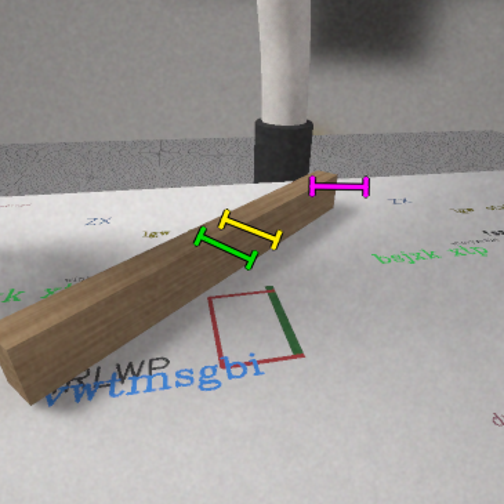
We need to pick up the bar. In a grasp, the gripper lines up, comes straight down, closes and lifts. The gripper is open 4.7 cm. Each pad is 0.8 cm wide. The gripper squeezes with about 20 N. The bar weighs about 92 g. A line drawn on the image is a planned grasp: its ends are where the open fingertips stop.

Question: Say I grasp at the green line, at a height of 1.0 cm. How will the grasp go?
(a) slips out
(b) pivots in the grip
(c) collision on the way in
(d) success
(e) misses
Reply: d
